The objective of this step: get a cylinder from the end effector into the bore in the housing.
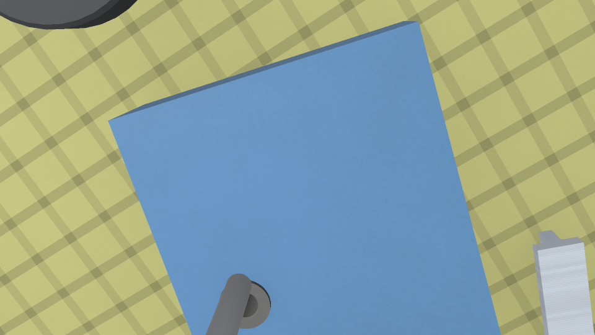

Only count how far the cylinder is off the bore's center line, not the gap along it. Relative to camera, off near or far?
Near
